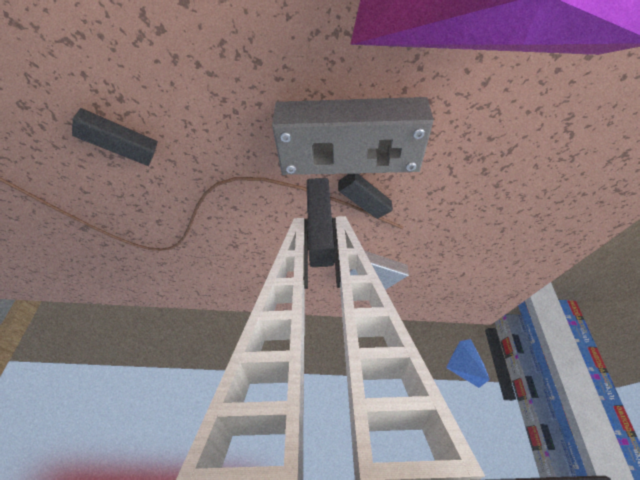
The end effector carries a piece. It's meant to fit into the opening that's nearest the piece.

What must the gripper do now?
Swing the piece's tail end 4° left, pivoting on its leading end. Shift the piece 1.7 mm right. Then slide it straight in.
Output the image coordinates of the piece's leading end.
(317,188)
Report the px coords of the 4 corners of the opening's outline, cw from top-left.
(311,143), (332,143), (333,165), (313,165)
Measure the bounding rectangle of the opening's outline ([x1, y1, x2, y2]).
[311, 143, 333, 165]
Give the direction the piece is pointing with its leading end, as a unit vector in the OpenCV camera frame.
[-0.04, -0.82, 0.57]
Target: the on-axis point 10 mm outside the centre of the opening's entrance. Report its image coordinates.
(322,169)
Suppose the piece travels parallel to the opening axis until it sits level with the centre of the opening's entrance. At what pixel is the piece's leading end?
(319,154)
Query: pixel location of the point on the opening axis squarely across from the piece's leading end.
(321,189)
